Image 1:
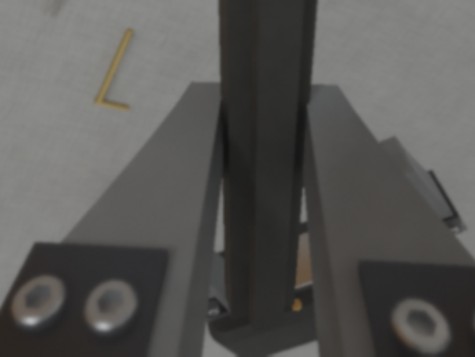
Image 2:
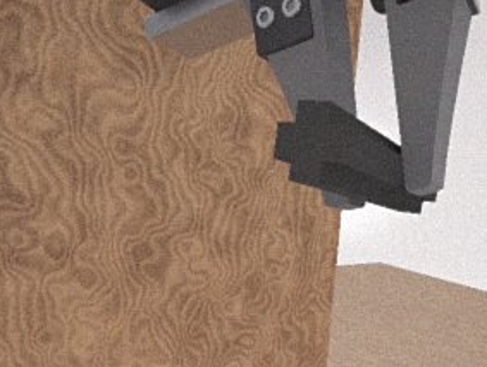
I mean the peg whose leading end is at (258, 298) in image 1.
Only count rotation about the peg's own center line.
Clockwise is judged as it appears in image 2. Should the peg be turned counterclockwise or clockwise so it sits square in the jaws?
Counterclockwise
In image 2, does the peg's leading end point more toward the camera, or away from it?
Toward
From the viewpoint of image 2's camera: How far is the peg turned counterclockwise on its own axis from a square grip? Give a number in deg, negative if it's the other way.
-17
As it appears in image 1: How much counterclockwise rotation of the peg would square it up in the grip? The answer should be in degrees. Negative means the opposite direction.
-17
